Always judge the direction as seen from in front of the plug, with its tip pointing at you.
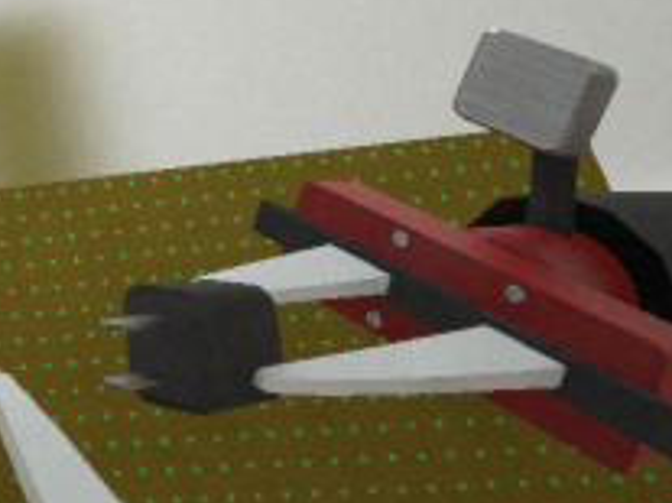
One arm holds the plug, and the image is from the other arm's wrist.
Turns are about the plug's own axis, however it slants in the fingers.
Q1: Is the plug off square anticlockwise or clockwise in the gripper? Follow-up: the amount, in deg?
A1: Anticlockwise, 24.6°
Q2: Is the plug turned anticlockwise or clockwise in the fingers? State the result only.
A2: Anticlockwise
